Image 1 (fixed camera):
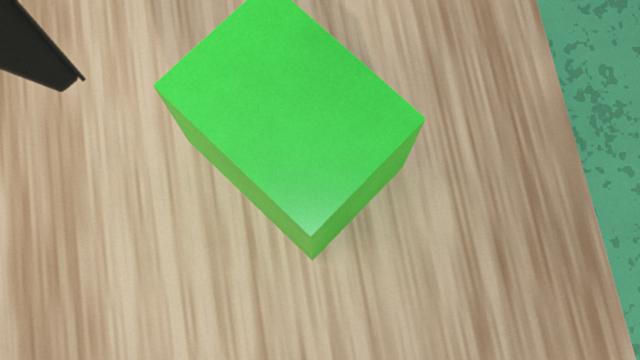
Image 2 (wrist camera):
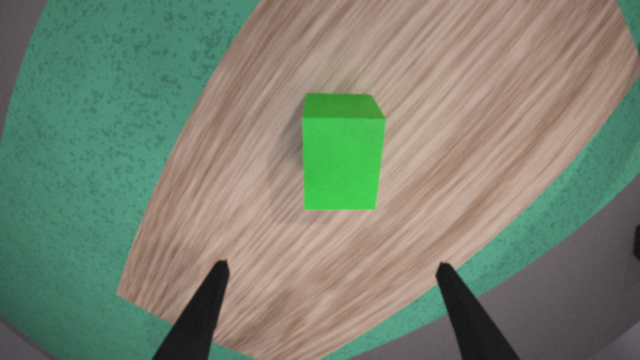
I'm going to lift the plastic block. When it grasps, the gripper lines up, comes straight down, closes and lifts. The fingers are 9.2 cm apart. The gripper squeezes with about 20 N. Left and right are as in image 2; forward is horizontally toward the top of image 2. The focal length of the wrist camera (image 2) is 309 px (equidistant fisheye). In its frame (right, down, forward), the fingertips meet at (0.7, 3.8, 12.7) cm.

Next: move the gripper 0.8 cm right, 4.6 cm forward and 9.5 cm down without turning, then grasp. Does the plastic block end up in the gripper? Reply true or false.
false

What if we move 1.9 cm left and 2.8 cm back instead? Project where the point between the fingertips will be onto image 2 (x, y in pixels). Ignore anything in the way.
(293, 308)

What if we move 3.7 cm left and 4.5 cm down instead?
(263, 208)
